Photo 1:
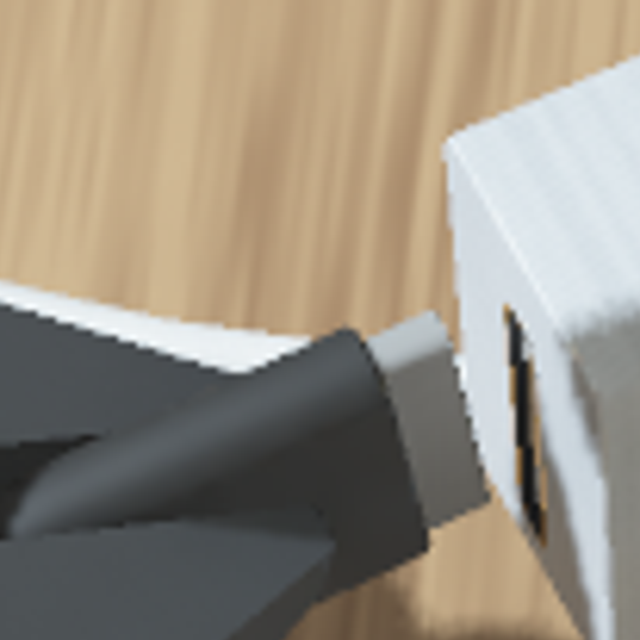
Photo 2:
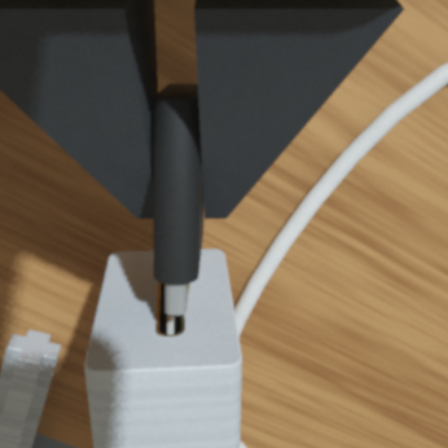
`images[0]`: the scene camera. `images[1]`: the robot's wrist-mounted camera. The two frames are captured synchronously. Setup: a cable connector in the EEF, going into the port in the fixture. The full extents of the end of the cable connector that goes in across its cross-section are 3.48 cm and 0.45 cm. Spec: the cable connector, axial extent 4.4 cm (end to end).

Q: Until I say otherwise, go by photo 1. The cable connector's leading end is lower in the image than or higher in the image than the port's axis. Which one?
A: higher
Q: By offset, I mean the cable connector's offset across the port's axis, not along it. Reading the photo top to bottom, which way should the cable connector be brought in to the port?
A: Toward the bottom
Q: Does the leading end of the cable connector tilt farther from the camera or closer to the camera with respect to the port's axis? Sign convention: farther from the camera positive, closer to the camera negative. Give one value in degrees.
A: -6
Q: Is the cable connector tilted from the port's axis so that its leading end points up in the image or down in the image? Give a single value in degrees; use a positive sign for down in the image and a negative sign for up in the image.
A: -1
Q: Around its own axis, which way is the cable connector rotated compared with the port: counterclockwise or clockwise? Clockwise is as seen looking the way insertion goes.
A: clockwise
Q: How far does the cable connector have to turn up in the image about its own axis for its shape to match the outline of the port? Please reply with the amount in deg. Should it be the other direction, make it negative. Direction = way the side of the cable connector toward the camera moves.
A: 4
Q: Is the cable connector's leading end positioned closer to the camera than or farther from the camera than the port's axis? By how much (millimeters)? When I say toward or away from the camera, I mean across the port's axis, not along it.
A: closer, 2 mm
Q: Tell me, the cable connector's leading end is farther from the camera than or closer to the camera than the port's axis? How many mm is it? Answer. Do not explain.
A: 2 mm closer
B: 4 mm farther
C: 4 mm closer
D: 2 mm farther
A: A
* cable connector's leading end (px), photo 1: [464, 408]
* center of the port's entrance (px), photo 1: [526, 429]
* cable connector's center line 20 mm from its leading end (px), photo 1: [269, 497]
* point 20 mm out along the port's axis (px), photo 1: [333, 512]
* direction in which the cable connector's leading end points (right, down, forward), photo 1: [0.90, -0.42, 0.05]
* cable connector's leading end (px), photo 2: [180, 281]
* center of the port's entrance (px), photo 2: [170, 292]
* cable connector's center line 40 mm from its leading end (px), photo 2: [182, 110]
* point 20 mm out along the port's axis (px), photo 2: [168, 217]
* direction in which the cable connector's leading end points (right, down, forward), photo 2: [-0.03, 0.95, 0.32]
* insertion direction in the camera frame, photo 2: [-0.01, 0.91, 0.41]
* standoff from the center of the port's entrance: 5 mm
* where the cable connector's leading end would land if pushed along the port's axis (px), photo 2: [181, 299]
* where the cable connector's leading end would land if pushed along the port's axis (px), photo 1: [512, 387]
